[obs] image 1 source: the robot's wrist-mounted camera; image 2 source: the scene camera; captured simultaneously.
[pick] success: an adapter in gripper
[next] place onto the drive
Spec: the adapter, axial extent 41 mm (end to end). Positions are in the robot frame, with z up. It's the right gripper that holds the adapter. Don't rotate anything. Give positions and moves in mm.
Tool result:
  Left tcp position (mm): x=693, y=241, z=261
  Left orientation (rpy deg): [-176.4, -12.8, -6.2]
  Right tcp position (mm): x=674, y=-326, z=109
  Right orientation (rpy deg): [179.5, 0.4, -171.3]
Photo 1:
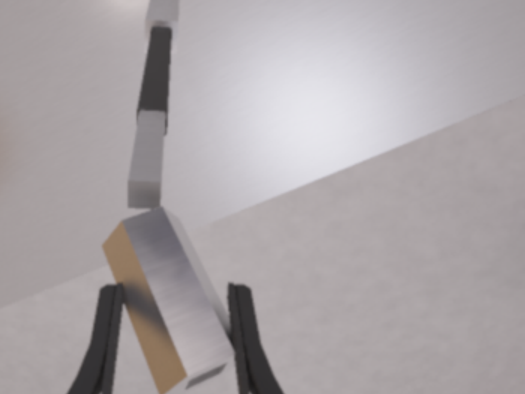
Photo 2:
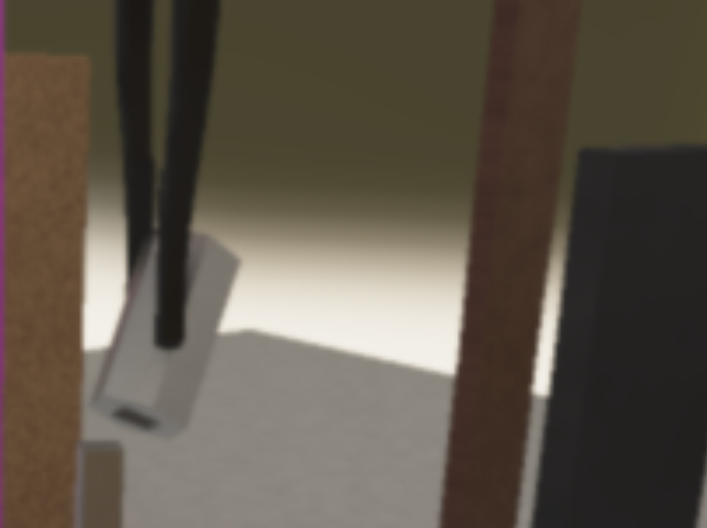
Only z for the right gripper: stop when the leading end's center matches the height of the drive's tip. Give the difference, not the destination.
x=0, y=0, z=-6
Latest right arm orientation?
[179.5, 0.4, -171.3]
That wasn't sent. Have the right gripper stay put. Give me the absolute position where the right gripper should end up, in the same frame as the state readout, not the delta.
x=674, y=-326, z=109
